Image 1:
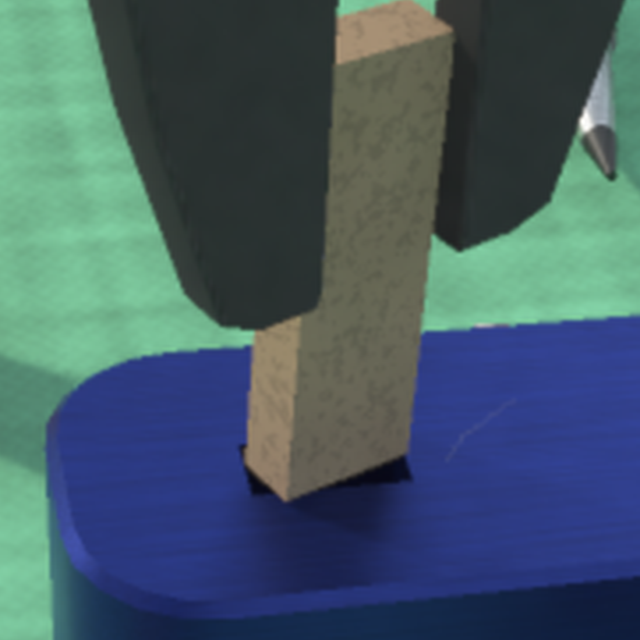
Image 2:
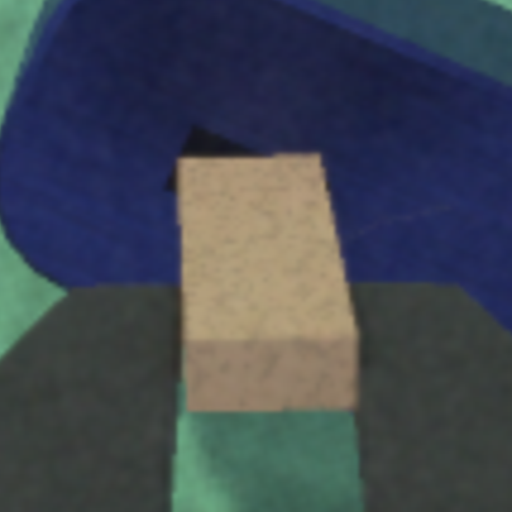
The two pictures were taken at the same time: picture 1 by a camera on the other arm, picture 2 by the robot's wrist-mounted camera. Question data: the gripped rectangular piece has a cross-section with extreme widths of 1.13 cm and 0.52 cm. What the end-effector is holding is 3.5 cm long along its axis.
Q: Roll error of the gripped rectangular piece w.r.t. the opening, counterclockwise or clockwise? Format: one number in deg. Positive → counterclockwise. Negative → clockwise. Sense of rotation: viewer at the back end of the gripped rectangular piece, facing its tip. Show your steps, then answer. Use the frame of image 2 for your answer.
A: Across its tip, its midline runs from (179, 189) to (319, 185)
Matched to the opening, that would run from (185, 160) to (313, 214)
So it's rolled about 25° counterclockwise
=> 25
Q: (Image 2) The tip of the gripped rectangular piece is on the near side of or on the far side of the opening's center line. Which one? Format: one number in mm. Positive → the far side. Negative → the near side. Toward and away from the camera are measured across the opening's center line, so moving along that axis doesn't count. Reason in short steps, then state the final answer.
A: Image 2: tip at (249, 187), opening at (247, 186)
Image 1: tip at (327, 458), opening at (325, 463)
Let g be the gap along the axis, d the offset away from image 2's camera, and s the offset to the right in image 2
s ≈ 0.2 mm
In image 2 it looks 0.1 mm out along the axis: 0.34 g + 0.94 d = 0.1
In image 1 it looks 0.4 mm out along the axis: 0.78 g - 0.5 d + 0.38 s = 0.4
Solving: g = 0.4 mm, d = 0.0 mm
=> 0.0
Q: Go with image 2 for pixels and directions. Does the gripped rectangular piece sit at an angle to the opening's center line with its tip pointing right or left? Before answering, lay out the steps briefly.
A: Tip at (249, 187)
30 mm back along its center line: (267, 340)
If it were straight, that would be at (251, 338)
The difference has a component of 16.3 px right
At about 14.69 px/mm, that's 16.3 / 14.69 = 1.1 mm
Its back end leans asin(1.1 / 30) = 2° that way, so its tip points left
=> left
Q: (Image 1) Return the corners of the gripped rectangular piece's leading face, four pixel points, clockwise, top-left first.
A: (245, 463), (366, 416), (407, 452), (286, 501)
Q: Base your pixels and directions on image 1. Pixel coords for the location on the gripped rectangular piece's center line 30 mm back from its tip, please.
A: (358, 105)
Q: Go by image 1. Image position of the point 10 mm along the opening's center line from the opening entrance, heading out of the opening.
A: (330, 355)
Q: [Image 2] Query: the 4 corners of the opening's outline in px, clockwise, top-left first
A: (193, 124), (331, 184), (300, 248), (163, 189)
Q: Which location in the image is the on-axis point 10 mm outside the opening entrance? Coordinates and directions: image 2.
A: (247, 231)
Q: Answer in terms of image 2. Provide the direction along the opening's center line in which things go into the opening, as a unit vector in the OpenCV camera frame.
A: [0.05, -0.24, 0.97]
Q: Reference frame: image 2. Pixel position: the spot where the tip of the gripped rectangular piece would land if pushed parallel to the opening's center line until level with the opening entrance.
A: (249, 185)
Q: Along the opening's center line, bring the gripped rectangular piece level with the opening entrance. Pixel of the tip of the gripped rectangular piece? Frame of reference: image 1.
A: (327, 461)
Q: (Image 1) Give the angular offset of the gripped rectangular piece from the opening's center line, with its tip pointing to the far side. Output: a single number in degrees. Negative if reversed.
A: -1
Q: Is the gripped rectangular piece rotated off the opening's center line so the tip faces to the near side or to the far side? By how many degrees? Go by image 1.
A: near side, 1°
